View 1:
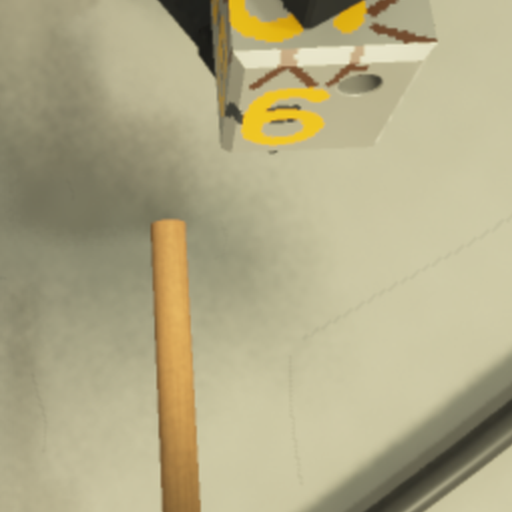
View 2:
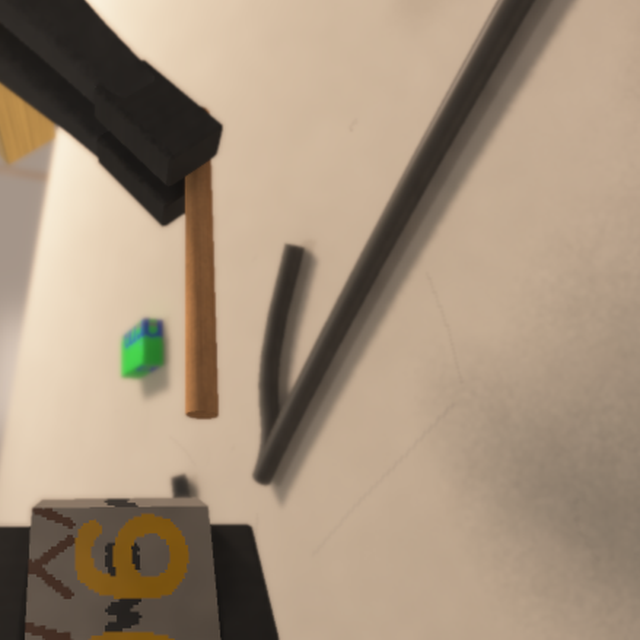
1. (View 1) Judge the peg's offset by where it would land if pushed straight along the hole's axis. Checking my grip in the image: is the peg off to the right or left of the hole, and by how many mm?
Left, 25.2 mm
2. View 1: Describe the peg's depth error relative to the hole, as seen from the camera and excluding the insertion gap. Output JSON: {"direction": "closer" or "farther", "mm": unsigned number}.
{"direction": "farther", "mm": 15.3}
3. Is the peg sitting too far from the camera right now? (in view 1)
Yes
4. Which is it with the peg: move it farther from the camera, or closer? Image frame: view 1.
Move it closer to the camera, 15.3 mm.
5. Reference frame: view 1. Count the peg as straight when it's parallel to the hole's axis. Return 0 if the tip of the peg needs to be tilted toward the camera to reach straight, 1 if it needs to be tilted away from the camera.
1
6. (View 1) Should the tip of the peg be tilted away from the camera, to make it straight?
Yes
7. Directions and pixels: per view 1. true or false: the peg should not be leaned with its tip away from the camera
false
